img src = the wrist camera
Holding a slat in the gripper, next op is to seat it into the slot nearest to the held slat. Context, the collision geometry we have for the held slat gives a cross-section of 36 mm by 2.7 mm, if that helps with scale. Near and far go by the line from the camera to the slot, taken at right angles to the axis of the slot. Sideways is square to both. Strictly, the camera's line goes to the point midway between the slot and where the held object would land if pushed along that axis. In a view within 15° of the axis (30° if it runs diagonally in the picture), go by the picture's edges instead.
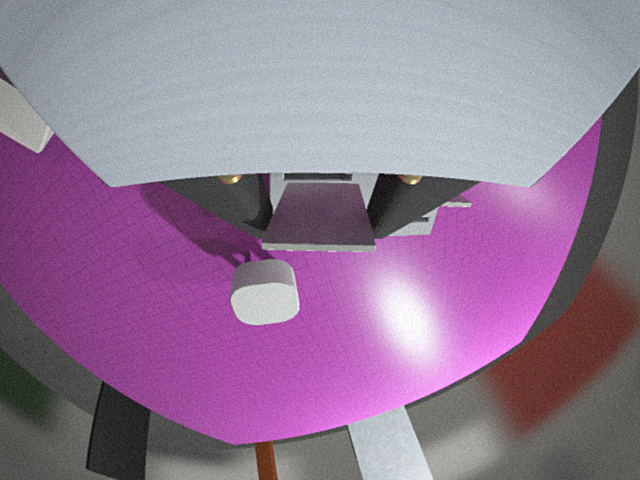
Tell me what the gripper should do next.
Swing the slat's tail end 11.1° right and 7.7° to the far side, pivoting on its tip. Roll it 4.2° clockwise, as seen from its tail end. Move the slat 1.2 mm to the near side. Then slide it straight in.
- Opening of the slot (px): (318, 176)
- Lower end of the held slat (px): (323, 185)
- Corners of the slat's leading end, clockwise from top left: (287, 182), (358, 183), (358, 188), (287, 187)
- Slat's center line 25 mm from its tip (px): (321, 205)
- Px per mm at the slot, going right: 1.9
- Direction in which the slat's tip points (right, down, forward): [0.04, -0.54, 0.84]
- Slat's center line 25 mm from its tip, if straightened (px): (335, 206)
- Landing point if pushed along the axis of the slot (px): (319, 178)
